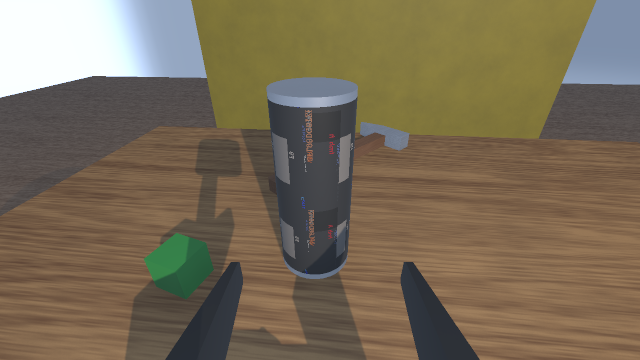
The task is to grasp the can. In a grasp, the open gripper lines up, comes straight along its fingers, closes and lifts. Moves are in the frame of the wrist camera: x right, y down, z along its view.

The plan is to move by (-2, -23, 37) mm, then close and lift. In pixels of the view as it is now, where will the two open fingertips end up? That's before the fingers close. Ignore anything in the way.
(255, 211) and (380, 211)

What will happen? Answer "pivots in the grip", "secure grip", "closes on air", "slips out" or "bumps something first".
closes on air
